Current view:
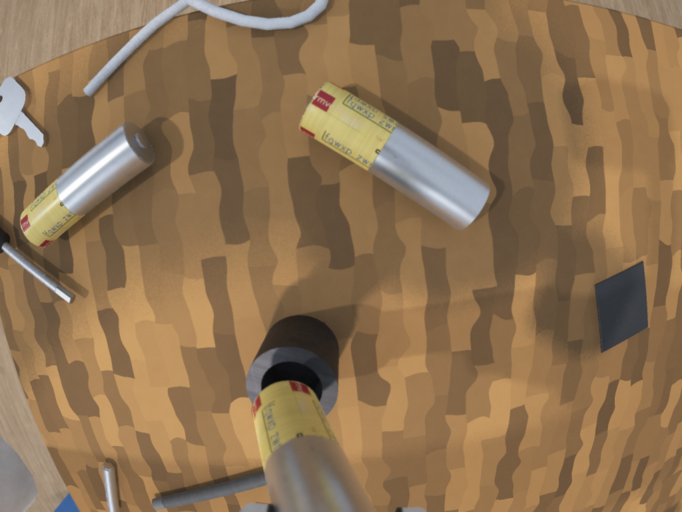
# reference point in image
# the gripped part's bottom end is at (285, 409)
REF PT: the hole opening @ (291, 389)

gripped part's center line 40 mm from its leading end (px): (316, 496)
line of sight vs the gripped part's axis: 34 degrees
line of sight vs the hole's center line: 31 degrees
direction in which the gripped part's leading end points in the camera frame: [-0.29, -0.17, 0.94]
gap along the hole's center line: 13 mm
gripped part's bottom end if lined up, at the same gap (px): (286, 409)
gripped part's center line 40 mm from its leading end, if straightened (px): (263, 498)
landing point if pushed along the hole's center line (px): (290, 388)
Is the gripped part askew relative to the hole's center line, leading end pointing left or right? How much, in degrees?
left, 17 degrees
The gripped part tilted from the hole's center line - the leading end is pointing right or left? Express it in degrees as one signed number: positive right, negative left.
-17
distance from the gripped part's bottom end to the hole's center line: 0 mm
